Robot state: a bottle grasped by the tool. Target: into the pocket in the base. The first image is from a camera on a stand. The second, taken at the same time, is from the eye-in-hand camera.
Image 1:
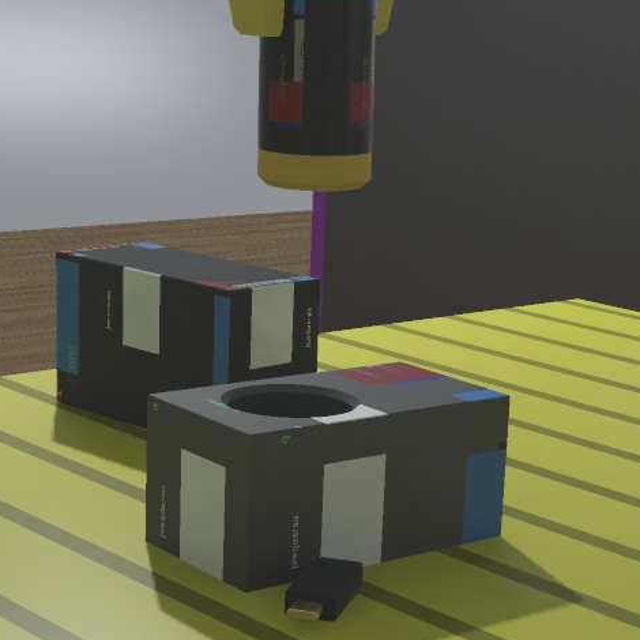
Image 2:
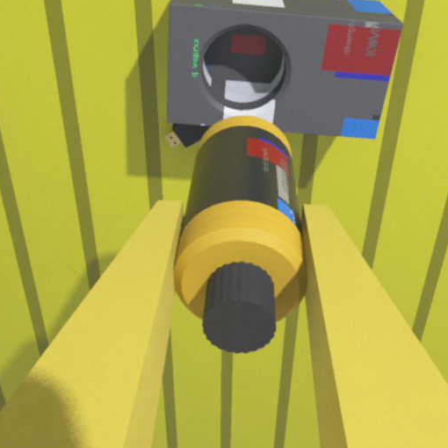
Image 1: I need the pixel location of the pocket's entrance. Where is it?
[290, 400]
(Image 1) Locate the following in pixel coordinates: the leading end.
[313, 183]
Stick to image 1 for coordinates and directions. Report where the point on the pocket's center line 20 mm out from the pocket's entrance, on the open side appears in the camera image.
[292, 330]
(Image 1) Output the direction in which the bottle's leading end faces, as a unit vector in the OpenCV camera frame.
[-0.04, 0.96, 0.28]
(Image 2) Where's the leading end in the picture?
[243, 156]
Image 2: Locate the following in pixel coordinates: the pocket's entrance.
[243, 72]
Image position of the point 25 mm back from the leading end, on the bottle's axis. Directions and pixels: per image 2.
[242, 197]
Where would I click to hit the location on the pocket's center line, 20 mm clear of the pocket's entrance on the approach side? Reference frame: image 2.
[244, 89]
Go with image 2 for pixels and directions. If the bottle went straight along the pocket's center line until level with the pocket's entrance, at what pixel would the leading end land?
[242, 88]
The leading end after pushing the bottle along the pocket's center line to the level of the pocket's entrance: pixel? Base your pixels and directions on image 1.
[305, 405]
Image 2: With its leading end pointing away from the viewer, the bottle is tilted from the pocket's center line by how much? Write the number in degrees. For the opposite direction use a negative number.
0
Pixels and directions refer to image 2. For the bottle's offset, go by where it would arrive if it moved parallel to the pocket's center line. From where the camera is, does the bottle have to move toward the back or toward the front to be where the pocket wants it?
front
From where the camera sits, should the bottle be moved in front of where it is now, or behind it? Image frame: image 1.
behind
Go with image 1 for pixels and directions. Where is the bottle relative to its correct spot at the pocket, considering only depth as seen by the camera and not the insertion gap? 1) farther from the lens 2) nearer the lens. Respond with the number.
2
